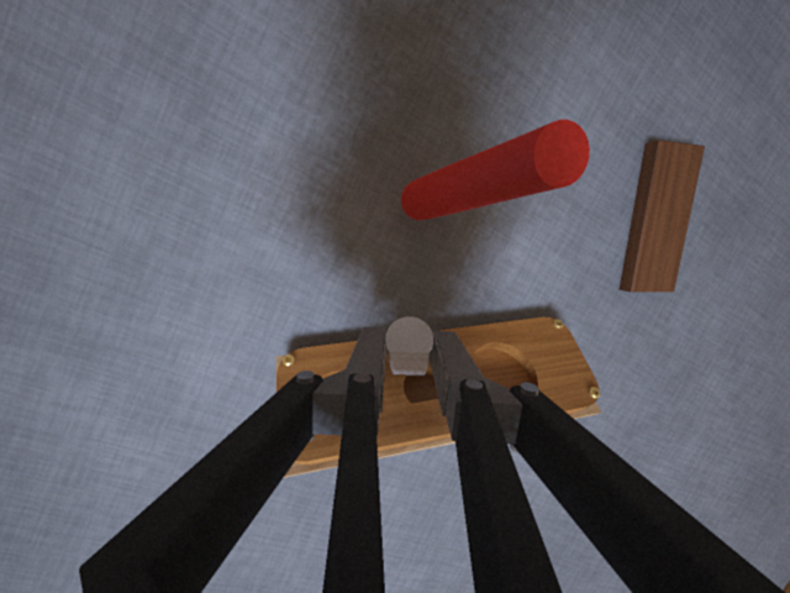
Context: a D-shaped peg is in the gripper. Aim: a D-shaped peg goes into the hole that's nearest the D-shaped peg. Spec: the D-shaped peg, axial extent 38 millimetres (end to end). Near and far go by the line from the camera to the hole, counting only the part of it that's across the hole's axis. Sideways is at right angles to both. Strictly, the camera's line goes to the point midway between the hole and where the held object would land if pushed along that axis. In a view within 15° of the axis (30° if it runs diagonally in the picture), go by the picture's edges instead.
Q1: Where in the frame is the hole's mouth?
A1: (424, 387)

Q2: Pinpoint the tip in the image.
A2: (408, 364)

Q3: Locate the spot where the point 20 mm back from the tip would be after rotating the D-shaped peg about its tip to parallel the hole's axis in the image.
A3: (415, 346)

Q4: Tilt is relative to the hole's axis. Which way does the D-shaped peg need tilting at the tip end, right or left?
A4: Left

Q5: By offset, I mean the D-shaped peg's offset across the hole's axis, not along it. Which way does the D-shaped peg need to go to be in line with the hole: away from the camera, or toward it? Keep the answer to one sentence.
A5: It needs to go toward the camera.

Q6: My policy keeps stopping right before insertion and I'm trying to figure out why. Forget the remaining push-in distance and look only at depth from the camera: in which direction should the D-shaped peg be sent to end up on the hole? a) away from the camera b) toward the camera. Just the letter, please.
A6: b

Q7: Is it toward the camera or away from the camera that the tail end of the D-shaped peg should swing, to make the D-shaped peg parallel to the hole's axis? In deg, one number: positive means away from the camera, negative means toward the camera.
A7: 11

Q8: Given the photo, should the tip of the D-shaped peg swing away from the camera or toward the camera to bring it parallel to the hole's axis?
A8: toward

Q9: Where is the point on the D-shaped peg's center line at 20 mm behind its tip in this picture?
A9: (409, 352)

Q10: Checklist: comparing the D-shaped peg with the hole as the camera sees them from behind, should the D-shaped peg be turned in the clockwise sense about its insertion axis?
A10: No

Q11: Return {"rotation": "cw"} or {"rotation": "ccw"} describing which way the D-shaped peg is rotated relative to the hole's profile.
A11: {"rotation": "cw"}

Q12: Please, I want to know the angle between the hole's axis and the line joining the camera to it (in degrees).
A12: 21°

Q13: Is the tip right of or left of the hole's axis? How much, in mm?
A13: left, 11.1 mm

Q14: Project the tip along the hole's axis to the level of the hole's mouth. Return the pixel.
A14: (408, 366)

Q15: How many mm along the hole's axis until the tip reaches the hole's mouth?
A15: 2.7 mm
